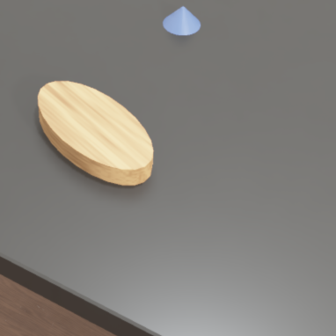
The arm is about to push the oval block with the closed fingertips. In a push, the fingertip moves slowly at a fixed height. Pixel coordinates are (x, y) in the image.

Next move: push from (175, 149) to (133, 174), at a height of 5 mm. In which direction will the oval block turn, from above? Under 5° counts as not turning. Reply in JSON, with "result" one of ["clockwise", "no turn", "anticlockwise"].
{"result": "clockwise"}
